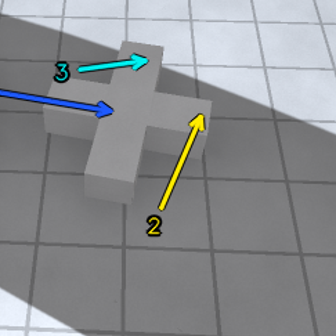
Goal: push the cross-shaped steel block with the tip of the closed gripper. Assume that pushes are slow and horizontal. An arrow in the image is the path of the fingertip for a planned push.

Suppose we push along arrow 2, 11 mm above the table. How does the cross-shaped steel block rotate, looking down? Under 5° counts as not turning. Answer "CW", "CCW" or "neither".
CCW
